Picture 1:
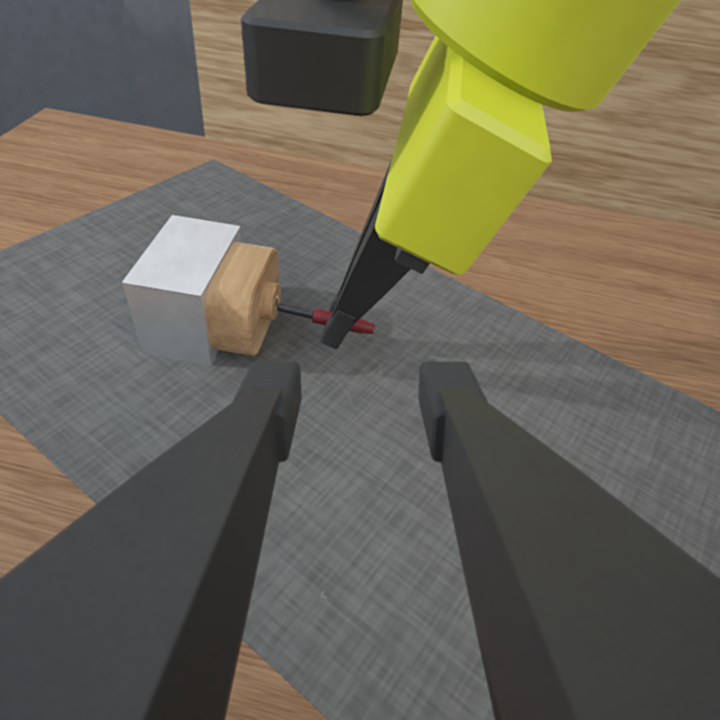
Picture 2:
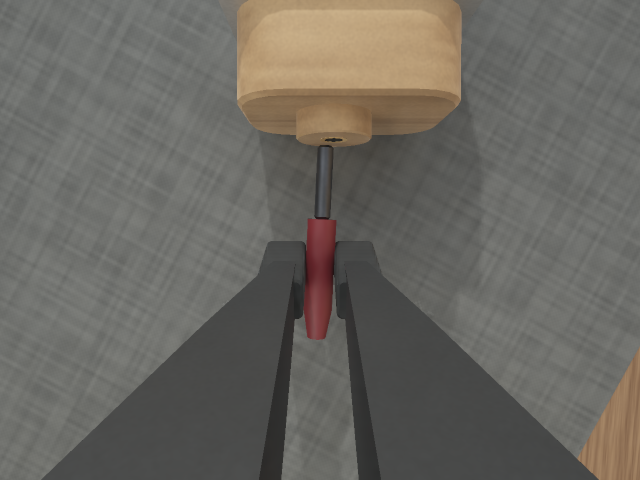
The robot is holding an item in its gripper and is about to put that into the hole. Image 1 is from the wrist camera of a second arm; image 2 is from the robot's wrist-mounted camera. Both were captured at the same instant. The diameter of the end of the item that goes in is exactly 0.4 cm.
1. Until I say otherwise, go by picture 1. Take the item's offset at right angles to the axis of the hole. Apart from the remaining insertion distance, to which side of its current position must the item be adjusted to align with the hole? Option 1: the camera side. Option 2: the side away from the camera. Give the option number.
2
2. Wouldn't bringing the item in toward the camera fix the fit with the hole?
No
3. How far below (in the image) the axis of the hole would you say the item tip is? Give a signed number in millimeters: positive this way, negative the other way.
2
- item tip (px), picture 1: (277,306)
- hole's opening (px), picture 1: (276,302)
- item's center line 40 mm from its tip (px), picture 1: (358,325)
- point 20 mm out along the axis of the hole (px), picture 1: (317,309)
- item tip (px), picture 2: (325,145)
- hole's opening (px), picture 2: (333,139)
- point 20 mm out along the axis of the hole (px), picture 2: (333,222)
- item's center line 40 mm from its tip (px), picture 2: (317,307)
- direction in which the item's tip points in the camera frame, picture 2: [0.05, -1.00, -0.06]
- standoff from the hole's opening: 1 mm
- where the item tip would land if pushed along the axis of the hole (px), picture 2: (325,140)
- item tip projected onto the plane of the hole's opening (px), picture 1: (275,306)
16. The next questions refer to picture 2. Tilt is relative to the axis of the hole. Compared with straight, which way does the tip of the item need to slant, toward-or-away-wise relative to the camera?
Away from the camera
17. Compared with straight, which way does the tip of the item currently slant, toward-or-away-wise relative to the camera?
Toward the camera
